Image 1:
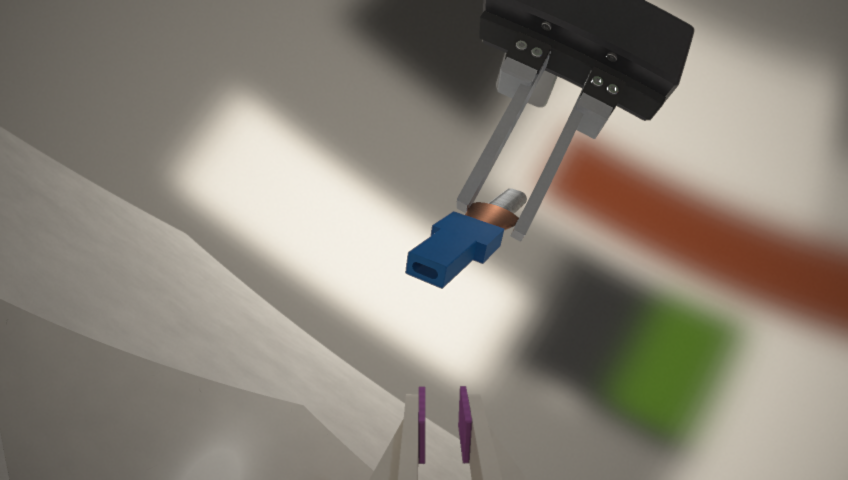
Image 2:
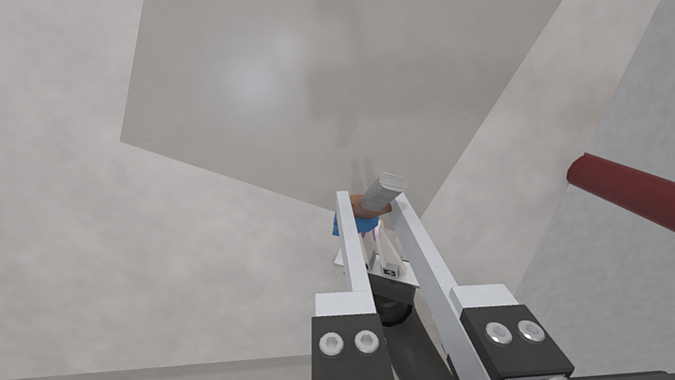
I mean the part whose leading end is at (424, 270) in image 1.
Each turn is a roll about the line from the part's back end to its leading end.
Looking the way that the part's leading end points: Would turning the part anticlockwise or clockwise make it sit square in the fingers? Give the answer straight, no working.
Anticlockwise
